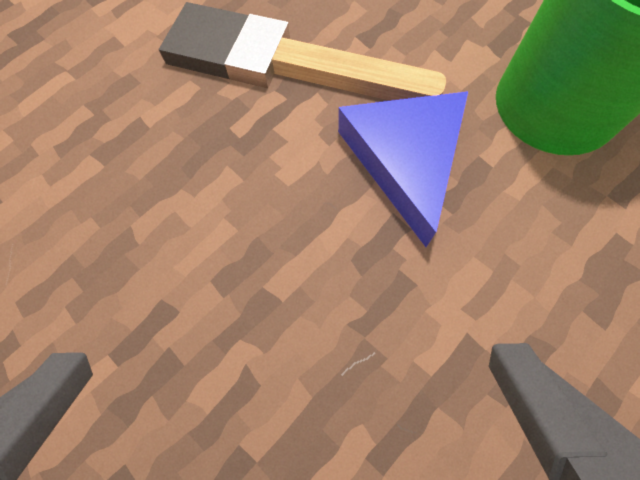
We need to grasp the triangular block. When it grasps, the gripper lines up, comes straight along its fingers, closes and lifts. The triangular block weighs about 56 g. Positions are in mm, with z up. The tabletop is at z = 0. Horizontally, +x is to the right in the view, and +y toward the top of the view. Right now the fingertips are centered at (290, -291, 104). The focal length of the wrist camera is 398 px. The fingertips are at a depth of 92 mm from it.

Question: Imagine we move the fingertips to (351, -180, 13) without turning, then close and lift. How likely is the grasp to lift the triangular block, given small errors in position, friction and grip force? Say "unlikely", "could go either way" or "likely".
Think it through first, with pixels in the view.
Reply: Open fingertips: (340, 157) and (512, 152)
Their height above the table: 13 mm
Way in: clear.
The fingers overlap it by 15 mm from their tips.
Width at the pads: 44 mm
Once gripped, the pads press on it about 25° from head-on.
Weight: about 56 g
Center of mass: (409, 151)
The pads can hold that.
Answer: likely

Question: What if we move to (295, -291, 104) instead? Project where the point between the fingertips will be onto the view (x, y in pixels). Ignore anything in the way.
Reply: (311, 359)

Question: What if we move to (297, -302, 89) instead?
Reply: (321, 409)

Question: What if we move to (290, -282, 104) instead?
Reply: (289, 317)
